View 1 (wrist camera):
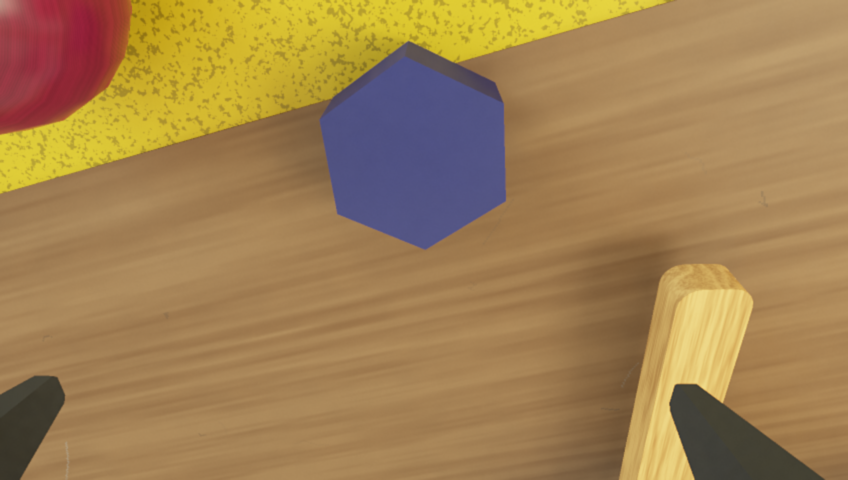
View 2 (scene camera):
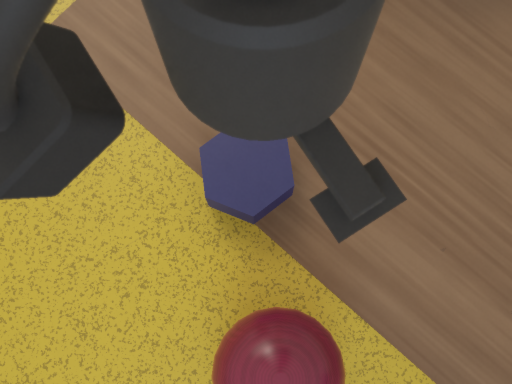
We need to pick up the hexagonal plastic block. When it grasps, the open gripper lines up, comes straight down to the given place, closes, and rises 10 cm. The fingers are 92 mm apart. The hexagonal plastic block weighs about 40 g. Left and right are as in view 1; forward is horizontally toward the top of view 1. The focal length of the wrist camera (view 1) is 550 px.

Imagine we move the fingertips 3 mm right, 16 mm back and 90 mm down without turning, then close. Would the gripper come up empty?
Yes.
